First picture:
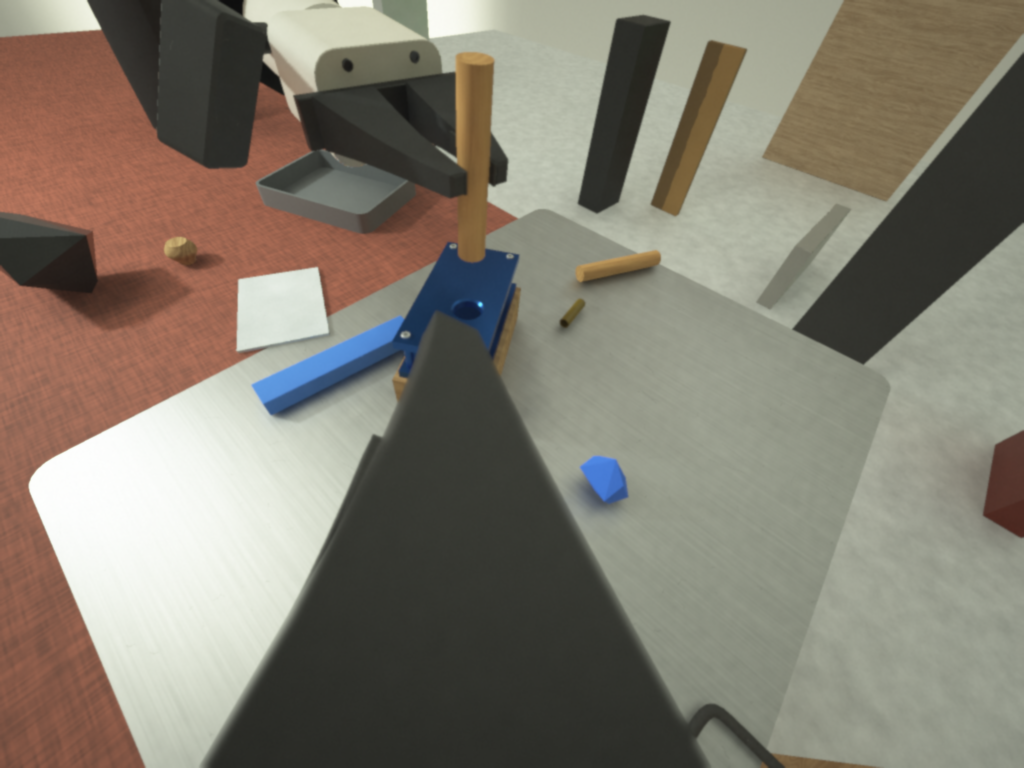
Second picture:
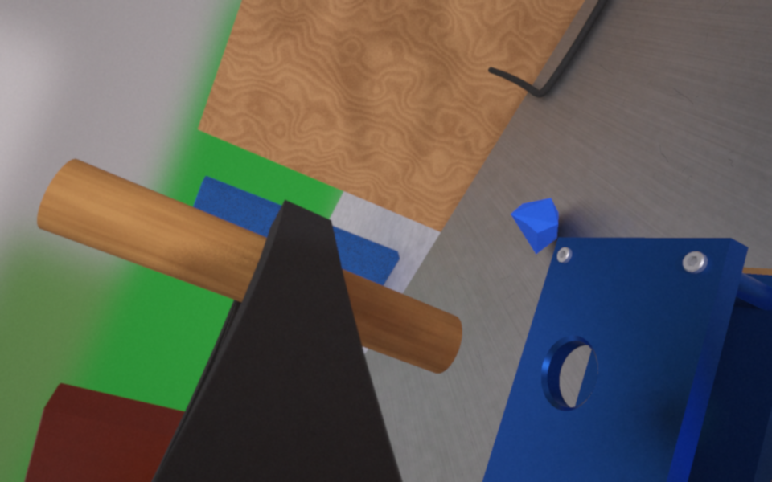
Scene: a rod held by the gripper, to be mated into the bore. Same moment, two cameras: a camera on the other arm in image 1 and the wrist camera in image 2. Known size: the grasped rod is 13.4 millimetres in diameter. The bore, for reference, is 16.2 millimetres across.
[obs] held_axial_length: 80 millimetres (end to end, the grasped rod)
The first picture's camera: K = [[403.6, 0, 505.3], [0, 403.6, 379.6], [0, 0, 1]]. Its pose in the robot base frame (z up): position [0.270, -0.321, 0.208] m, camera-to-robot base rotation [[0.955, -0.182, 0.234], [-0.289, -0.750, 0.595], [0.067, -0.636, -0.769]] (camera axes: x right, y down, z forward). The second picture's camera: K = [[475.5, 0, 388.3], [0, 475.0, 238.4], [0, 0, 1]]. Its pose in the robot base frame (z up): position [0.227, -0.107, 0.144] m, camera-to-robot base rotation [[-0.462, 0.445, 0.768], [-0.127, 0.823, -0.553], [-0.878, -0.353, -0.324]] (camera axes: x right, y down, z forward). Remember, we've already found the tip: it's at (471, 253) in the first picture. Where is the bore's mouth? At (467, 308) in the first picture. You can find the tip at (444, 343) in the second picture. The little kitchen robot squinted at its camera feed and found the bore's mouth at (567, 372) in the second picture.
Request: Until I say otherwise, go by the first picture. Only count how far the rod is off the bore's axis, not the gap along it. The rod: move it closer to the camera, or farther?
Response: Closer
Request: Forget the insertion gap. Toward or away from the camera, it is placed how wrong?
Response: Too far away from the camera
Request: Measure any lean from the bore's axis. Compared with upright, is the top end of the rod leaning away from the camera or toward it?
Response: toward
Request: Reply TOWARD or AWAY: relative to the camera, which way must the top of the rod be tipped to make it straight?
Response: AWAY
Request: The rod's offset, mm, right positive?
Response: 2.2 mm
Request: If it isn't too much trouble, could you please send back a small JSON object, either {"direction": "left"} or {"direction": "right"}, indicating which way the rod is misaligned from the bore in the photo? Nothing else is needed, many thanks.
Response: {"direction": "right"}
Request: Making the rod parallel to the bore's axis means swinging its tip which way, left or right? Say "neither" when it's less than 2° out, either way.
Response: neither
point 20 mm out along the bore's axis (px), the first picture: (467, 279)
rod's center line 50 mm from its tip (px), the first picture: (473, 148)
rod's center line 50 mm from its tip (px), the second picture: (226, 258)
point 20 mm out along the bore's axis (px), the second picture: (501, 349)
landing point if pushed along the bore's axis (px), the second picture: (560, 382)
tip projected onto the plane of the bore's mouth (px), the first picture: (471, 306)
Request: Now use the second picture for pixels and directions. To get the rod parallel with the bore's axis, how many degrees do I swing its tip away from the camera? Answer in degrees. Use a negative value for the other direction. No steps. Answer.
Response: 1
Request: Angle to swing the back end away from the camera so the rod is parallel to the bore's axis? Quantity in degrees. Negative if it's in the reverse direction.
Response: -1
